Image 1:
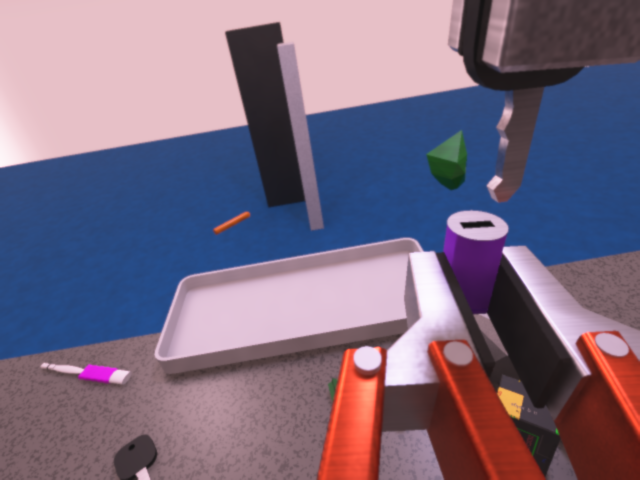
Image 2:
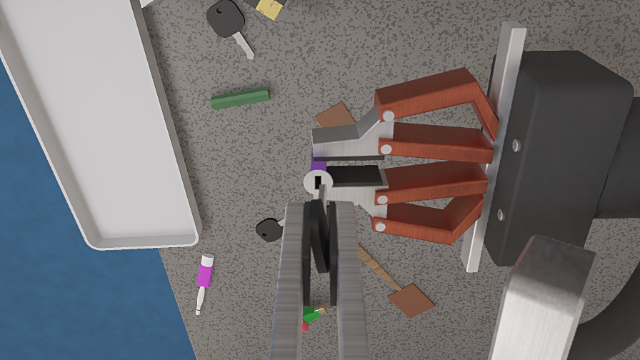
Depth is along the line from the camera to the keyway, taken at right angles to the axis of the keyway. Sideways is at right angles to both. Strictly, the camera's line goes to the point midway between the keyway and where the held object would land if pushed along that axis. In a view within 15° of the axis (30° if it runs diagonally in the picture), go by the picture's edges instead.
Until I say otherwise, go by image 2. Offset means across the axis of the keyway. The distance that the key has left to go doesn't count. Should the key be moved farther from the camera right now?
Yes
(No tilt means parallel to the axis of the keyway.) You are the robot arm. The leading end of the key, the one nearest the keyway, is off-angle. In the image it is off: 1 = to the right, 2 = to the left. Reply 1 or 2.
1
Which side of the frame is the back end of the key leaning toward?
Left
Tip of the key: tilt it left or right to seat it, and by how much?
Left by 2°
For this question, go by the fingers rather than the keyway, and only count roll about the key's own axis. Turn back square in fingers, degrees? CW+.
+10°
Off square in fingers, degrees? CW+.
-10°
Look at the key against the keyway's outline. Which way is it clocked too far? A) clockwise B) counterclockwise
B
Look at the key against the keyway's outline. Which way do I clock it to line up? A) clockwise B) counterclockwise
A
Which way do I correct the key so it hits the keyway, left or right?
left
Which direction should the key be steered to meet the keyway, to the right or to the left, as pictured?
It should be steered to the left.
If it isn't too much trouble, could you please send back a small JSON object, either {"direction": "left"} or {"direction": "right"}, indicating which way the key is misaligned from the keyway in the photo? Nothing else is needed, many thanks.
{"direction": "right"}
